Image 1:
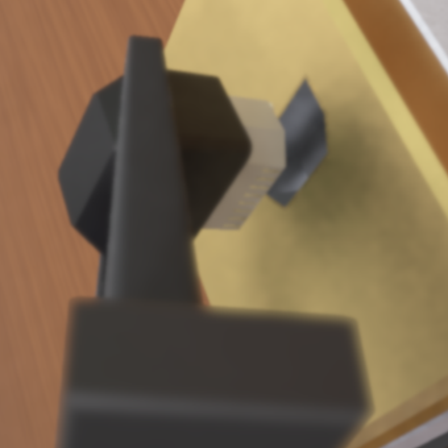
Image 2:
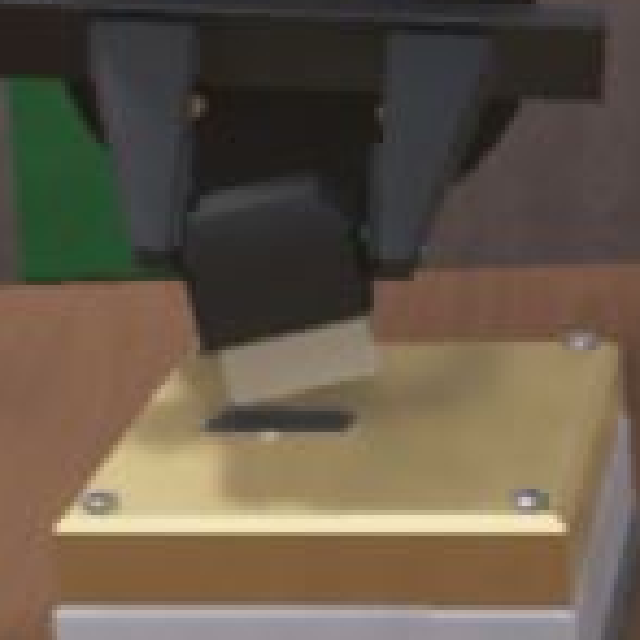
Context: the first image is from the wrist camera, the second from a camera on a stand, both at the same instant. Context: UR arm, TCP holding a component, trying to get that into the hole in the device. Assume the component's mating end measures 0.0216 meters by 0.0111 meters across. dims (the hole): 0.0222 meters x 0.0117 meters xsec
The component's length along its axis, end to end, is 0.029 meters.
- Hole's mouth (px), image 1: (290, 151)
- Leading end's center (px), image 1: (249, 173)
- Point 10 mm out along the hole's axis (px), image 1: (236, 157)
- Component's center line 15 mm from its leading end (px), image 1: (168, 167)
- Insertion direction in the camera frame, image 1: [0.92, -0.11, 0.39]
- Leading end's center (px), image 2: (305, 377)
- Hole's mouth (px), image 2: (280, 420)
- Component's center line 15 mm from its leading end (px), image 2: (281, 282)
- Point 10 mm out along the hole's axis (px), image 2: (276, 354)
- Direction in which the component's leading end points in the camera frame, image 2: [0.25, 0.96, 0.11]
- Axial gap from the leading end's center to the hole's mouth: 6.2 mm
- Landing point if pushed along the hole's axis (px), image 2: (308, 418)
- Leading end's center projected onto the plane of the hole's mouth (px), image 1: (282, 169)
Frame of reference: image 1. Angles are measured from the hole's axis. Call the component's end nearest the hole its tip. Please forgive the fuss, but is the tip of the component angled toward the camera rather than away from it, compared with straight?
No
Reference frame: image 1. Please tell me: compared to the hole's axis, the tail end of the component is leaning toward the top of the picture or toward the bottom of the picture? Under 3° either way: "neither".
Up
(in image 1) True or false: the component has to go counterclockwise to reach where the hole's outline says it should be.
False.
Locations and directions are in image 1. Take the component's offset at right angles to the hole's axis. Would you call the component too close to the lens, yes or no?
No
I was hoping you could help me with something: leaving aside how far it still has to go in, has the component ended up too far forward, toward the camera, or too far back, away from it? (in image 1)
back
